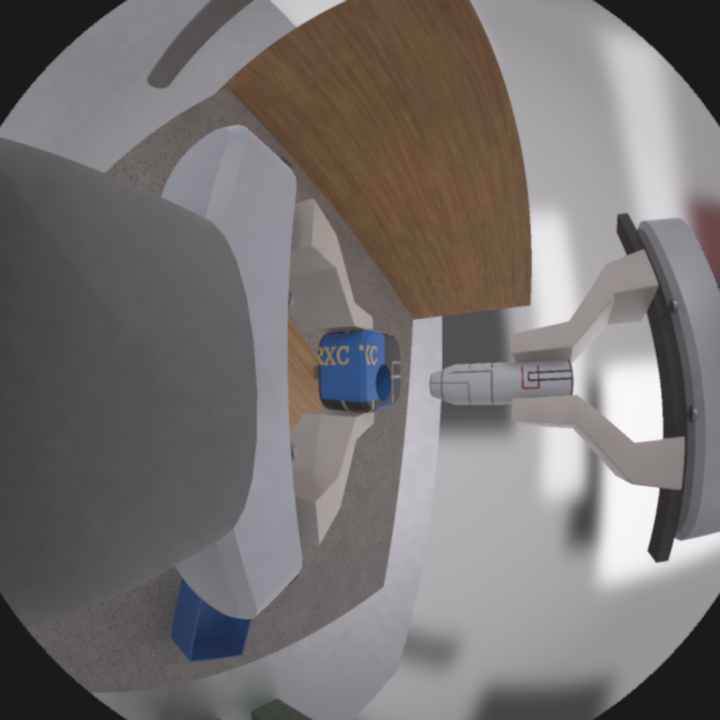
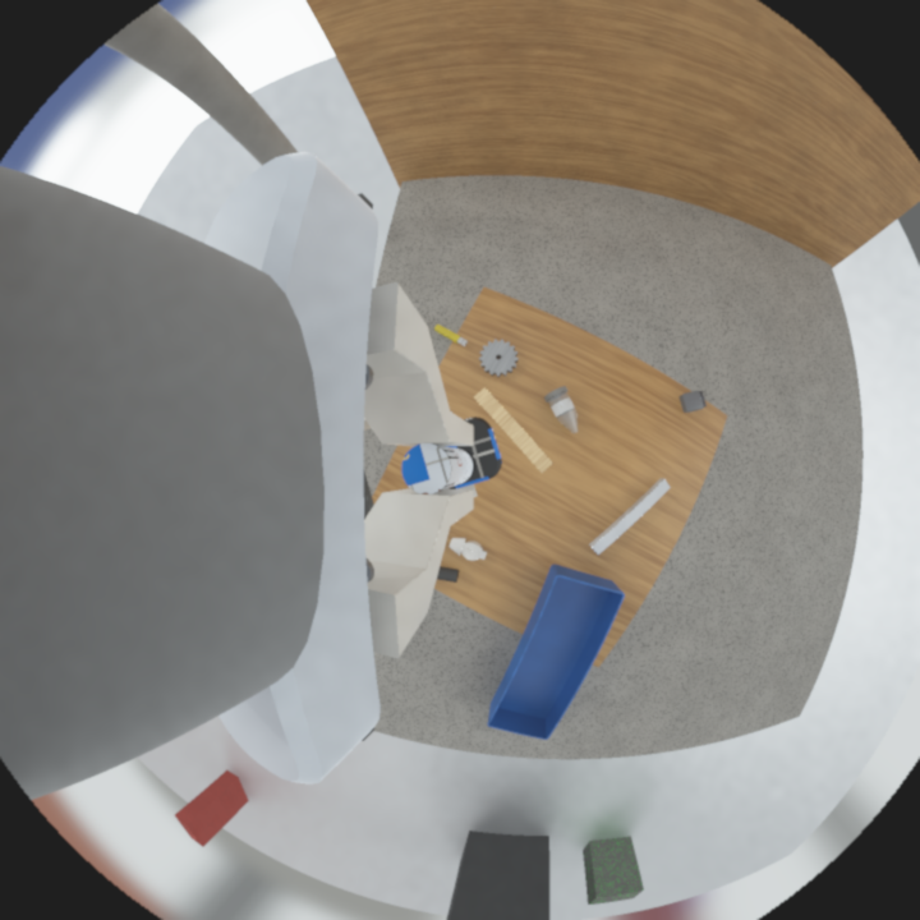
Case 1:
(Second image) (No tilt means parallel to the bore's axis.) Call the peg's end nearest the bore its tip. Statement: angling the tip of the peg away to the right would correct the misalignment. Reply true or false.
false
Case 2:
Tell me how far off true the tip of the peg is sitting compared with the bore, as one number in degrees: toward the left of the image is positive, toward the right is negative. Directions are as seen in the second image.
-2°
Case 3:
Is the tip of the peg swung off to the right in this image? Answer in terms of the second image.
Yes.
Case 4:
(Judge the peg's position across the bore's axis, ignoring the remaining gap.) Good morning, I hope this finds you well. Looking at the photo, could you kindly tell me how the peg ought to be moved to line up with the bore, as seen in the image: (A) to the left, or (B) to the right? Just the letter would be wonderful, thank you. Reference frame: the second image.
A
